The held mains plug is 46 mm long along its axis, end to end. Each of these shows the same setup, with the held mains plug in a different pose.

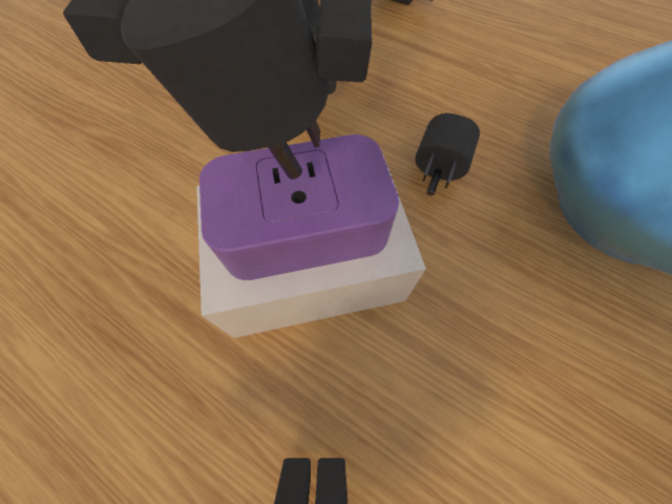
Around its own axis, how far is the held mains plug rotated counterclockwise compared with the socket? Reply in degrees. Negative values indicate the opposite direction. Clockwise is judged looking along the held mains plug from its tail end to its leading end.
-14

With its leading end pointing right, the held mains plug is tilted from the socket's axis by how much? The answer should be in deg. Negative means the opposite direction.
16
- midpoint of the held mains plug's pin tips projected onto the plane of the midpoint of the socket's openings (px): [302, 194]
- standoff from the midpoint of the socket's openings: 1.84 cm

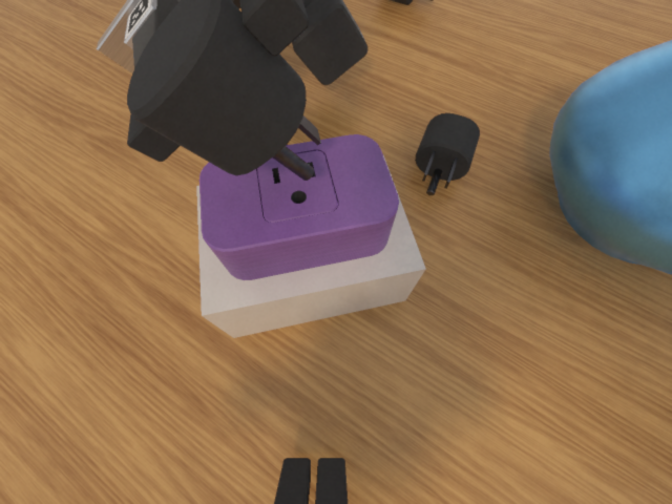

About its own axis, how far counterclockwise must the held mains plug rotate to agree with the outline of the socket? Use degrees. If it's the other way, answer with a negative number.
0

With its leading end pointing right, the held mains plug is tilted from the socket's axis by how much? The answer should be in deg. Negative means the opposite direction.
34
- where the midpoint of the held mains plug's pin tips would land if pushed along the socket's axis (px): [308, 185]
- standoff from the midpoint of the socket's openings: 1.25 cm

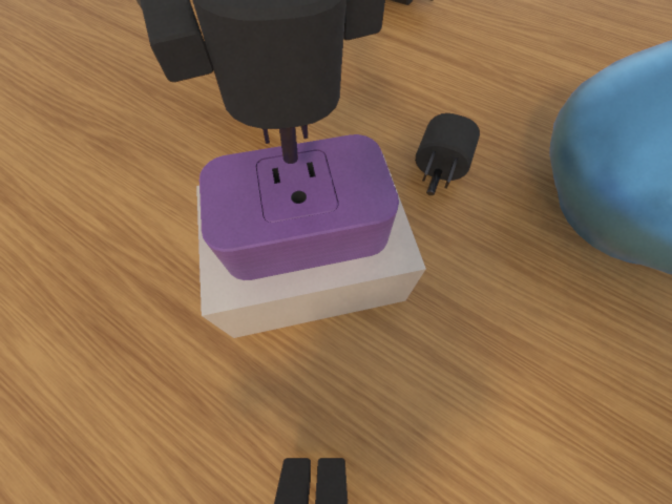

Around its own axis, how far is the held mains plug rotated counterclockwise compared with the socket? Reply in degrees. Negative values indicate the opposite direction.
0

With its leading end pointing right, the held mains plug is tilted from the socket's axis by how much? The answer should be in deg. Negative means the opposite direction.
-3
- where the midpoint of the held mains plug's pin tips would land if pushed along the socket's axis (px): [292, 169]
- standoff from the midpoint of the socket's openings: 1.16 cm

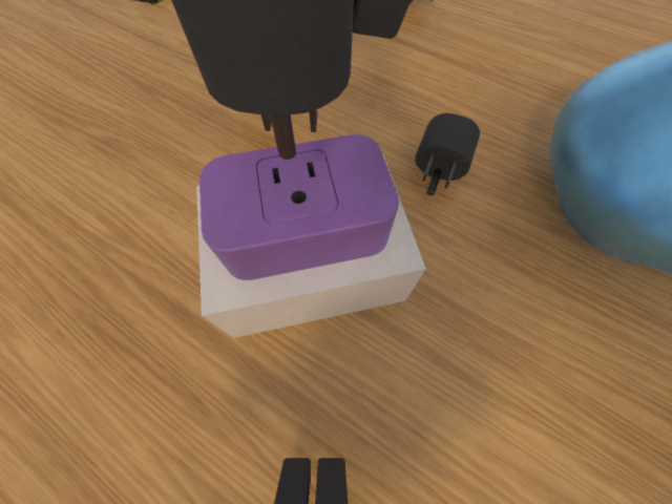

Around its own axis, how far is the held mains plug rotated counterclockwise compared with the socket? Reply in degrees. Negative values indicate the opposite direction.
-15

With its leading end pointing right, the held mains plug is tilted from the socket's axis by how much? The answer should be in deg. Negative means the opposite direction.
0
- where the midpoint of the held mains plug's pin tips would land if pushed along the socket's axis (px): [299, 194]
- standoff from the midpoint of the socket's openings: 2.58 cm

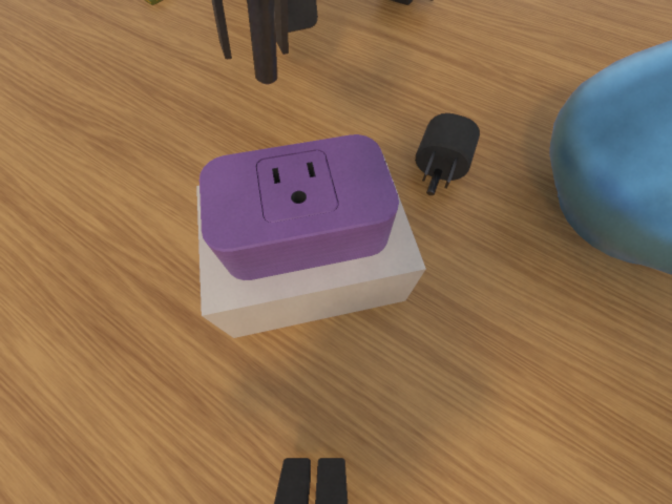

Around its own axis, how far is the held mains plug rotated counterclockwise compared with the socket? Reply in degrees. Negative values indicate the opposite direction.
8

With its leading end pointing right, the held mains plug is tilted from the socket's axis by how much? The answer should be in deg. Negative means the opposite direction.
-7
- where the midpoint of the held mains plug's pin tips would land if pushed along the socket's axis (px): [287, 190]
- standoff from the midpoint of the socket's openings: 4.59 cm

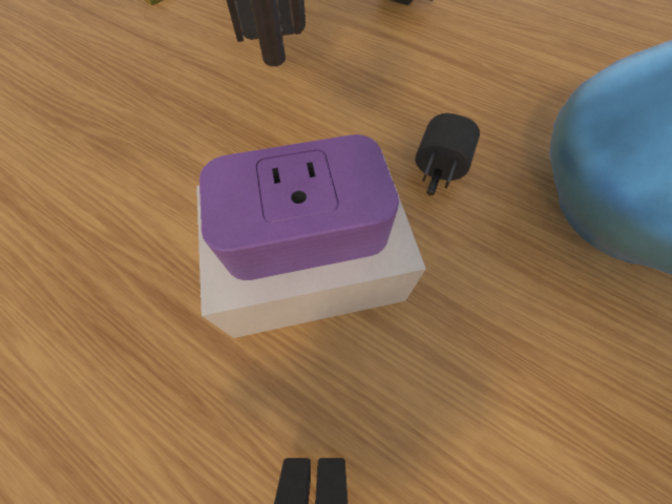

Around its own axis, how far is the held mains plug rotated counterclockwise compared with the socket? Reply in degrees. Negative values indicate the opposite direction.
0

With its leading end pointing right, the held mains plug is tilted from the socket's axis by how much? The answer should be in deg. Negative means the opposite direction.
0
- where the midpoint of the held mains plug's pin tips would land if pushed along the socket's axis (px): [296, 183]
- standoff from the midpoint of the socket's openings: 4.82 cm

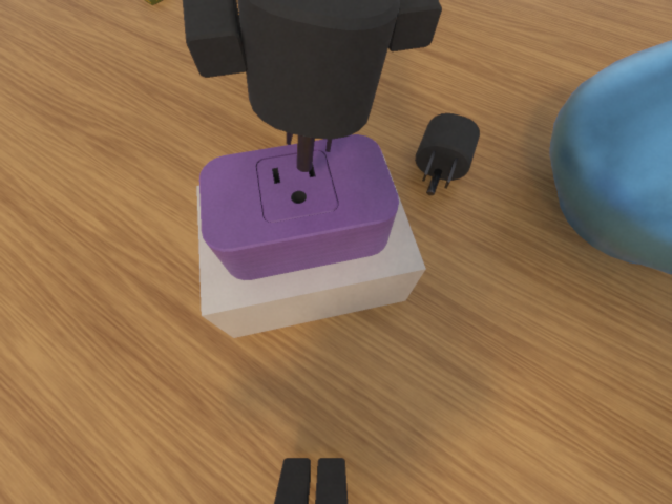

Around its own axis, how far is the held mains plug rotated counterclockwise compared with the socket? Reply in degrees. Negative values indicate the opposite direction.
-19

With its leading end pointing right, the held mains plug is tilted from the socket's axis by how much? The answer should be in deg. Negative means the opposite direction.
-8
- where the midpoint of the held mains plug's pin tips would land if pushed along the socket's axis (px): [310, 180]
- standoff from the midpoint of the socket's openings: 1.35 cm
